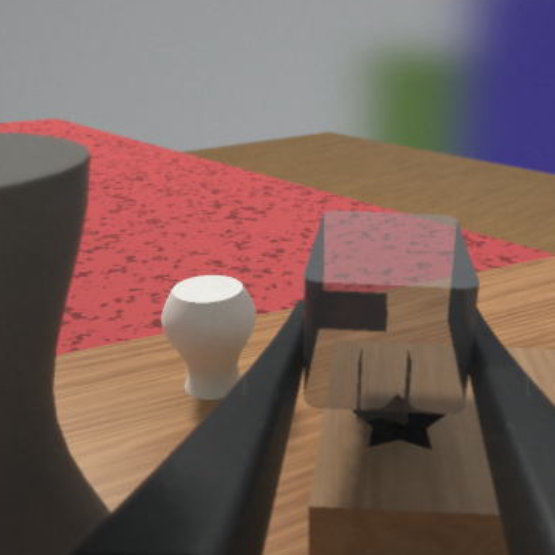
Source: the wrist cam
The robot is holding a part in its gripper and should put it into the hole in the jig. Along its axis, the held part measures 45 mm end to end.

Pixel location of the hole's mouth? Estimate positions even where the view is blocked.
x=399, y=421

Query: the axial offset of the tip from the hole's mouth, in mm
4.1

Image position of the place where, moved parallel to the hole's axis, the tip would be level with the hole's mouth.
x=381, y=417

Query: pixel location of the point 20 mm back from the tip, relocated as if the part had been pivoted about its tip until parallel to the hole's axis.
x=385, y=336

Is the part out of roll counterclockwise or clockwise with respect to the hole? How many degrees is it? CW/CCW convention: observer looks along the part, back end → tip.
0.0°

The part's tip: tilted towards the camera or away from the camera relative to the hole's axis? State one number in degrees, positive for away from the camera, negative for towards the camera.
0.3

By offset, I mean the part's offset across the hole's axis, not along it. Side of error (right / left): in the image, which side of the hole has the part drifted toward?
Left

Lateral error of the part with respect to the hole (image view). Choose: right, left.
Left

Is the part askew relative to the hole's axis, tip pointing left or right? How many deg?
0.2° left
